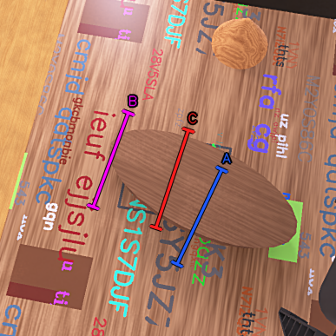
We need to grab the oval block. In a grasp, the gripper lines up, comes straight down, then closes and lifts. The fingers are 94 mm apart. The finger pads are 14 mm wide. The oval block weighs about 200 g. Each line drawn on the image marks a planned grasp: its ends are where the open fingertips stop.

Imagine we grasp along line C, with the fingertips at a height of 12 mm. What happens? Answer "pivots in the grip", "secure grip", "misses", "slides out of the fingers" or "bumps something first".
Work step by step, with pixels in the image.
Open fingertips: (156, 227) and (188, 130)
Way in: clear.
The fingers overlap it by 24 mm from their tips.
Width at the pads: 69 mm
Once gripped, the pads press on it about 5° from head-on.
Weight: about 200 g
Center of mass: (199, 190), 26 mm horizontally from the middle of where it's gripped
The pads can hold that.
Answer: secure grip
